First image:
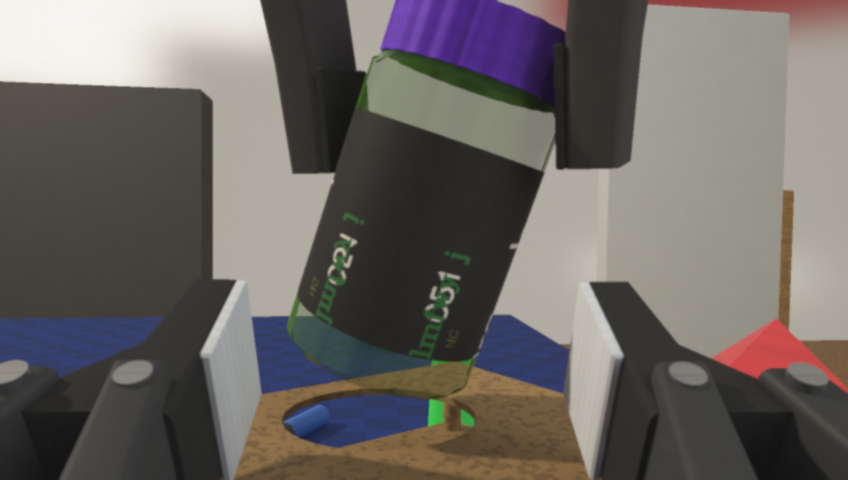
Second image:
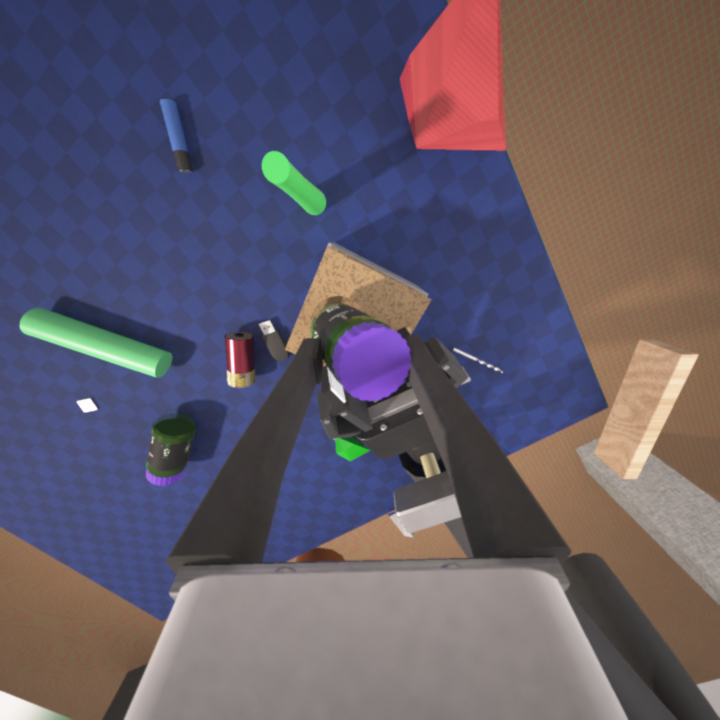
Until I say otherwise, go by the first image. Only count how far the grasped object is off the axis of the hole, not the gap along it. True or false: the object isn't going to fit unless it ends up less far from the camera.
False
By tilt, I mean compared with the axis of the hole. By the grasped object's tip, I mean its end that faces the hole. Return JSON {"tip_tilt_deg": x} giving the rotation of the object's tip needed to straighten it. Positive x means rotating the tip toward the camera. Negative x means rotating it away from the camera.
{"tip_tilt_deg": 7.7}
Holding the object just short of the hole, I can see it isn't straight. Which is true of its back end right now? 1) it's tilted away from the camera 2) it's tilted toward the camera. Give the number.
2
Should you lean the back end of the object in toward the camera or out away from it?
away
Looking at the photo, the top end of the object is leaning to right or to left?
right
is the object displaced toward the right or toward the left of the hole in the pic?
toward the left
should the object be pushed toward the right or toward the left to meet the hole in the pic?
toward the right
